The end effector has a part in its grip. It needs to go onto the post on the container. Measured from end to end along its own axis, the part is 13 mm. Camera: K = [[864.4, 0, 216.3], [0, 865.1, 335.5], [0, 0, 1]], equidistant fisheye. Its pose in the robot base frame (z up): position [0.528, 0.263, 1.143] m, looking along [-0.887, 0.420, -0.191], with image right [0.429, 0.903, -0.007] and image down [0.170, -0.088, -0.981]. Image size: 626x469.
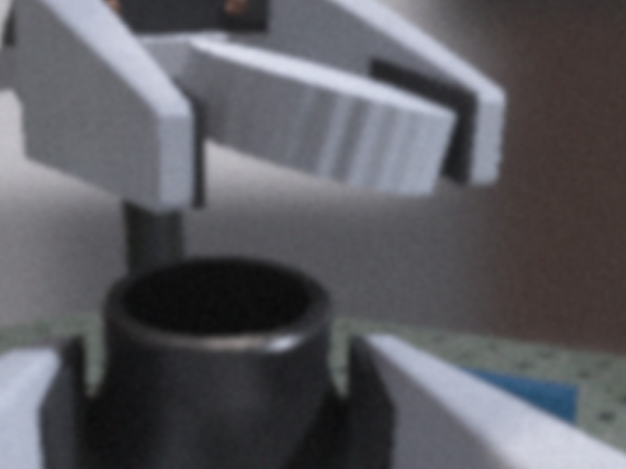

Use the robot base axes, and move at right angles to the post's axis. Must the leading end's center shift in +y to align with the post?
no

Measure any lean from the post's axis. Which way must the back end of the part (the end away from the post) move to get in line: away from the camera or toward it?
Toward it

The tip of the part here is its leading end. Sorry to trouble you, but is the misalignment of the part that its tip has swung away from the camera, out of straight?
No

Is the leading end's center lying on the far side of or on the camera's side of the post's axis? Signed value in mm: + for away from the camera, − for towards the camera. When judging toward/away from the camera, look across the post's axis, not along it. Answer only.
7

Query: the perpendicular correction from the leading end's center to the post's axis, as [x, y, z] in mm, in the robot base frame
[-1.1, -15.4, -1.5]

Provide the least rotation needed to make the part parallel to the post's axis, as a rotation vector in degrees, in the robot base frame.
[14, -2, -4]

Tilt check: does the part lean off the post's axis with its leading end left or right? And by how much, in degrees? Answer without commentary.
left, 14 degrees

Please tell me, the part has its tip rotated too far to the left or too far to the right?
Too far to the left.

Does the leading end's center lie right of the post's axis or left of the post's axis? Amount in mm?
right, 14 mm

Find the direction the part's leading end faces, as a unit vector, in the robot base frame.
[-0.29, -0.14, -0.95]

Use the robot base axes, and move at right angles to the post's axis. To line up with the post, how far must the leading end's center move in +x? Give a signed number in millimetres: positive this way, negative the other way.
-1
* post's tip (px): (216, 296)
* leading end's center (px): (302, 148)
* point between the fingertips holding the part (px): (345, 146)
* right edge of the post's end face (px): (329, 298)
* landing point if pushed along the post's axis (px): (297, 283)
